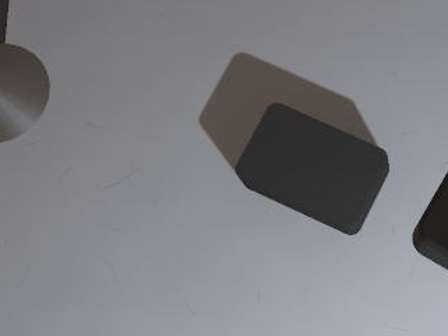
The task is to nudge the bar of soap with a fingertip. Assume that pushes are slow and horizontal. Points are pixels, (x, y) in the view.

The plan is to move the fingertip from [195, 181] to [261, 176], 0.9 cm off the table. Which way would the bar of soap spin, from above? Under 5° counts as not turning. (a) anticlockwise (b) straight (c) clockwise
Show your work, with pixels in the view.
In the view, it goes mostly right.
The center of mass is at [313, 169].
The push's line passes through the center of mass.
Pushing right, through the center of mass, slides it with almost no turn.
Answer: b
